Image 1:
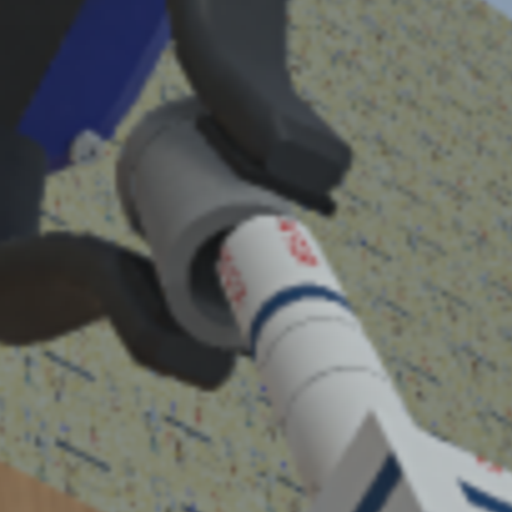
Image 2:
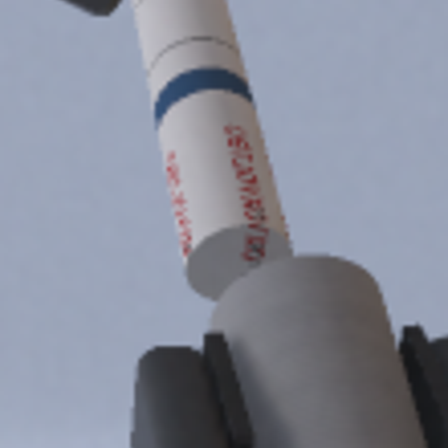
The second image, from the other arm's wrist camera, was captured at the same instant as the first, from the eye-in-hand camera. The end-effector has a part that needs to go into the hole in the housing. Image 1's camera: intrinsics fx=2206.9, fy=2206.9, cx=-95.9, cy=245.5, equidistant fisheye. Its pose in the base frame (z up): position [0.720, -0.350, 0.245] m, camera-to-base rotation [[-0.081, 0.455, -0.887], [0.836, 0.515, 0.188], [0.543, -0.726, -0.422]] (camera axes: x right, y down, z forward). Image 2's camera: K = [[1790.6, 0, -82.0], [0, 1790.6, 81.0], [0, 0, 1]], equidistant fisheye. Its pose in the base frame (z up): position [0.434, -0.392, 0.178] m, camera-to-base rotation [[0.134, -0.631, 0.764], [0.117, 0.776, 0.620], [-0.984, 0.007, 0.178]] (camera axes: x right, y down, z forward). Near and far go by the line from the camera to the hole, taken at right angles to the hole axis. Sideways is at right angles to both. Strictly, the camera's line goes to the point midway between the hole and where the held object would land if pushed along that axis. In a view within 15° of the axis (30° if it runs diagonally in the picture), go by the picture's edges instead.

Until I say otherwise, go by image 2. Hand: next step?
Shift the part 3.7 mm right and 1.4 mm farther from the camera. Then guide it straight in.
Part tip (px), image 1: (269, 263)
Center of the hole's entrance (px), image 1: (241, 277)
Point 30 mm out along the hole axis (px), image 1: (295, 405)
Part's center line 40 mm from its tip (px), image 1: (355, 447)
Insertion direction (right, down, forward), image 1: [-0.01, -0.33, 0.94]
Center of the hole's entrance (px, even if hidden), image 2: (296, 318)
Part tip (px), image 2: (239, 264)
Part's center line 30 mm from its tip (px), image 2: (190, 48)
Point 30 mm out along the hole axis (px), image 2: (239, 90)
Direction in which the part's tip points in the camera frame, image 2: [0.02, 0.62, -0.78]
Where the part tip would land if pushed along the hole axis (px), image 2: (251, 317)
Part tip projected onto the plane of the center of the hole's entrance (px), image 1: (258, 240)
